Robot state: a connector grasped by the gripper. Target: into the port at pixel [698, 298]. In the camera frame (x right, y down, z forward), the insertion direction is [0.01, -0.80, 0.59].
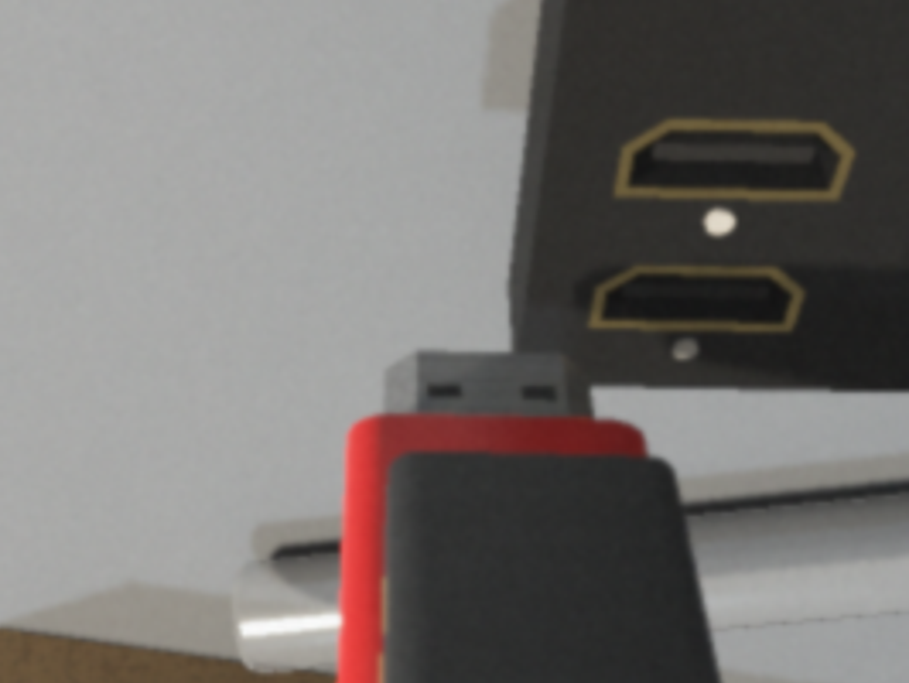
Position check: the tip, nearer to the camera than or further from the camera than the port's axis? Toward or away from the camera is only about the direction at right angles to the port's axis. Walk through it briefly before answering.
Tip at [486, 374], port at [698, 298]
Gap along the axis ≈ 13.7 mm
Pushed straight in, it lands at [480, 239]
Its miss has a component of 89.6 px nearer to the camera
Scale that way ≈ 9.66 px/mm
Offset = 89.6 / 9.66 = 9.3 mm
Answer: nearer
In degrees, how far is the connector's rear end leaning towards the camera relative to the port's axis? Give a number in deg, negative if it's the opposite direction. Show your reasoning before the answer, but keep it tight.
If it were straight, the connector would be seen about 47° from end-on
It's seen about 41° from end-on
Its rear end leans 47 - 41 = 6° nearer to the camera, so its tip points further from the camera
Answer: 6
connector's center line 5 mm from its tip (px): [489, 424]
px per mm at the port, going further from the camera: 9.2
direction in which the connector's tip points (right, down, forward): [0.01, -0.74, 0.67]
